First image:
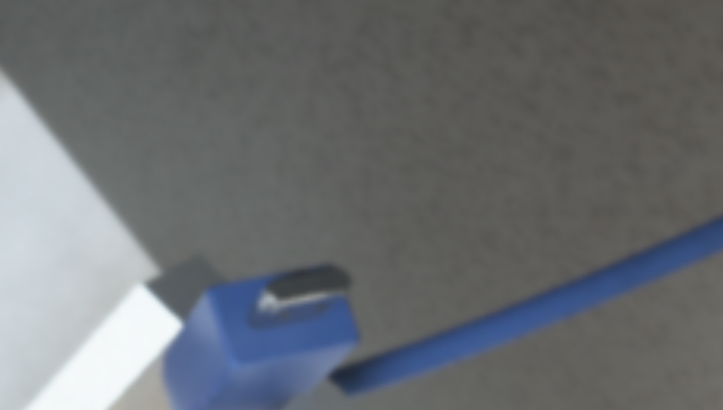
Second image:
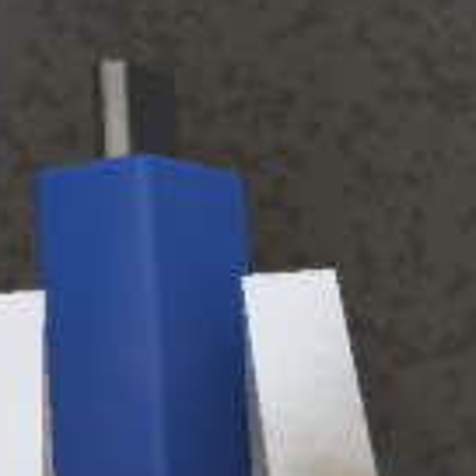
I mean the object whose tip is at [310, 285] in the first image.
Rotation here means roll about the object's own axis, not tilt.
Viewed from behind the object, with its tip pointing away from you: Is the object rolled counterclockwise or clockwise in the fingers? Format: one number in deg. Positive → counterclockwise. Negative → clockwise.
31
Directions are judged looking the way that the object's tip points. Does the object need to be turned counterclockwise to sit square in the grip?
No
